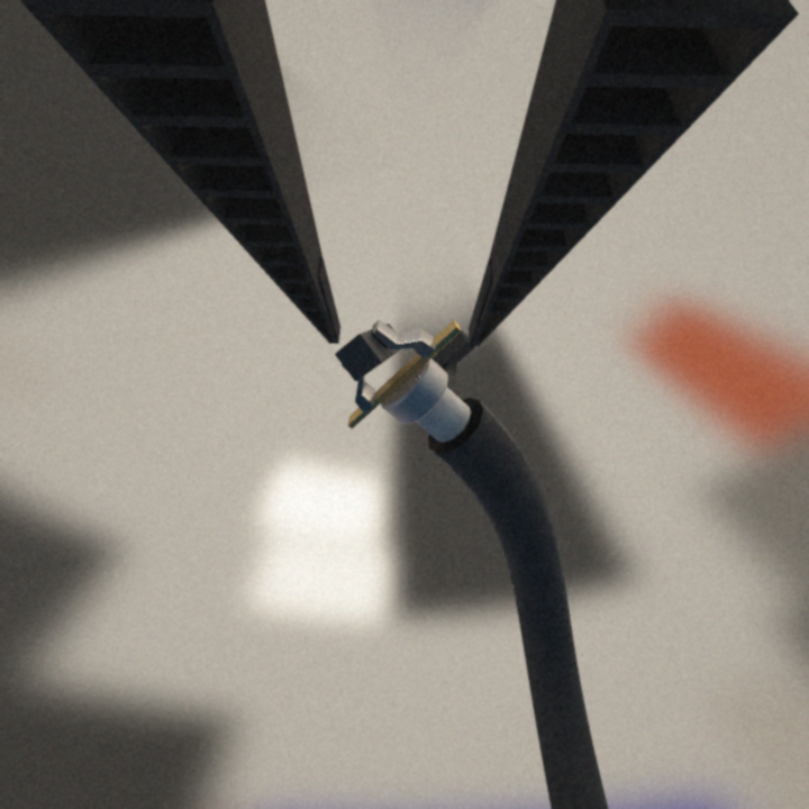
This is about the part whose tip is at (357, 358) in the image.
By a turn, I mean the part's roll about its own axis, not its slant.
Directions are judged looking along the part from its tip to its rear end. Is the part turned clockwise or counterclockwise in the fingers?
Clockwise
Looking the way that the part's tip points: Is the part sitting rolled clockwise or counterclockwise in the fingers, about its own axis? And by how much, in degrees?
Counterclockwise, 6°
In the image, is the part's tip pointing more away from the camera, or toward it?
Toward
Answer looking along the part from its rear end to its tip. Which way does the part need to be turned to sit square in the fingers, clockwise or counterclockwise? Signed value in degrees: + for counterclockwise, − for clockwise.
-6
